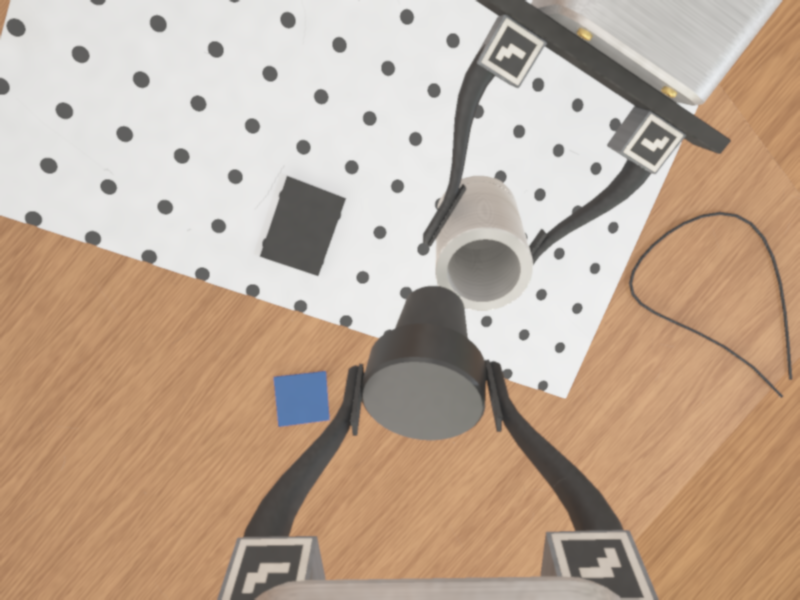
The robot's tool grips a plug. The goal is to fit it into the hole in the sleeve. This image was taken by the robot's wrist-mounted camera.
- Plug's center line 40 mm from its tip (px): [423, 392]
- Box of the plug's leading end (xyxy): [404, 285, 464, 331]
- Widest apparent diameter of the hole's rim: 74 px
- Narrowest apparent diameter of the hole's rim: 62 px
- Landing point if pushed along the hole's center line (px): [435, 290]
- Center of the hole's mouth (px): [483, 271]
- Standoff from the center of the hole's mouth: 12.8 mm
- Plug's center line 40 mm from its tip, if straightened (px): [432, 384]

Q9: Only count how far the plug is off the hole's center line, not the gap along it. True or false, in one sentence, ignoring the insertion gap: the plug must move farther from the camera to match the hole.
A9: False, it must not move farther from the camera.

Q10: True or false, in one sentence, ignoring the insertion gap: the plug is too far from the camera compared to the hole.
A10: True, it is too far from the camera.
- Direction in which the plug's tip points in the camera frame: [0.14, -0.63, 0.76]

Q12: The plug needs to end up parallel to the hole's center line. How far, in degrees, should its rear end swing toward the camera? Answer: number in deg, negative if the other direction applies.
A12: +5

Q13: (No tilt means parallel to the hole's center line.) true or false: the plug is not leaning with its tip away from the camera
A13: true
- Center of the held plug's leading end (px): [434, 309]
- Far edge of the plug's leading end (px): [436, 331]
